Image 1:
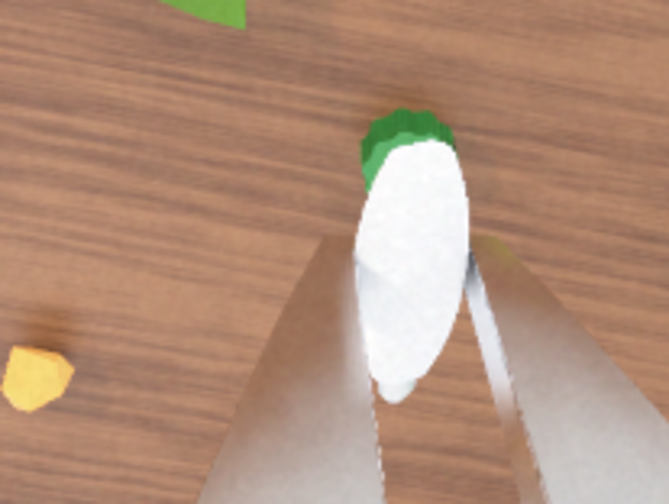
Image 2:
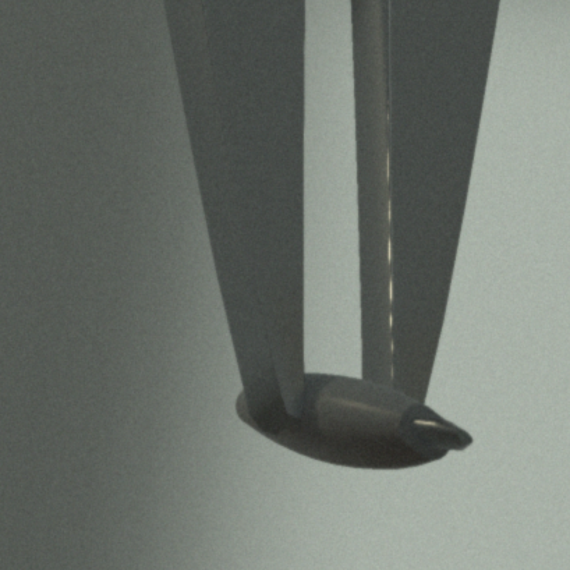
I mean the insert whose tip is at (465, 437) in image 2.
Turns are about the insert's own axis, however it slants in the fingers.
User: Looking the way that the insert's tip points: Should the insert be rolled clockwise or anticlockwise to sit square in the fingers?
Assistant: Clockwise

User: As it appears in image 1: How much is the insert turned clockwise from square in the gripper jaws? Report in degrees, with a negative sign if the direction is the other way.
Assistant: -17
